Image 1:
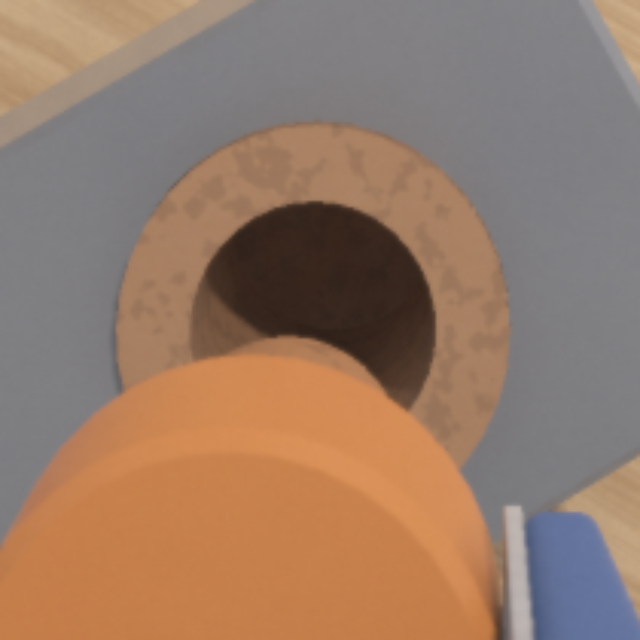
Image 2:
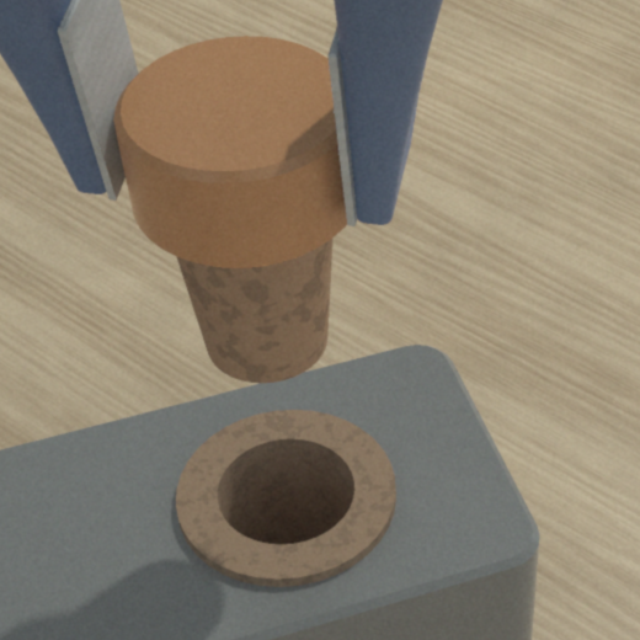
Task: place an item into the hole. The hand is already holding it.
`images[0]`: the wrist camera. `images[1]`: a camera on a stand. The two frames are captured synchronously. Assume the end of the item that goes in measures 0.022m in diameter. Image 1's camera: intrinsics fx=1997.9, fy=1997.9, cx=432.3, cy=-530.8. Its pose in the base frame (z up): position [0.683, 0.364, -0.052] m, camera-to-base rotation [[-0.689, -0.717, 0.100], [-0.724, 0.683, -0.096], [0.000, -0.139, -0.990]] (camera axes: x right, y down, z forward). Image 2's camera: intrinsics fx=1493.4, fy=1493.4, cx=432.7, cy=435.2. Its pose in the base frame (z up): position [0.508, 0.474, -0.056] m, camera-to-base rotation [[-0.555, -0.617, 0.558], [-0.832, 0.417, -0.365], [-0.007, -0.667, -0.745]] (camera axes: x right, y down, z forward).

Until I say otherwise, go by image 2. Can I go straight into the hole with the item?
Yes. It's lined up and straight, so push it straight in.
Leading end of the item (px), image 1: [285, 462]
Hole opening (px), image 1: [313, 329]
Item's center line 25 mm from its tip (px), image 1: [254, 602]
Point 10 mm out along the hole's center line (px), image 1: [306, 362]
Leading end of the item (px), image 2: [267, 339]
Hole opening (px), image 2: [286, 490]
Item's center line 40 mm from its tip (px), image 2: [237, 114]
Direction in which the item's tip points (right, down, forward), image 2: [0.01, 0.67, 0.74]
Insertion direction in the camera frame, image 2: [0.01, 0.67, 0.75]
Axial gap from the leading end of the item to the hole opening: 34.5 mm
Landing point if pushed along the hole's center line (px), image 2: [286, 489]
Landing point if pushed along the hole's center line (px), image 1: [313, 329]
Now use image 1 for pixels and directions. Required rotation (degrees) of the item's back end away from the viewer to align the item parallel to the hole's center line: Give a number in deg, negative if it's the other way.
0
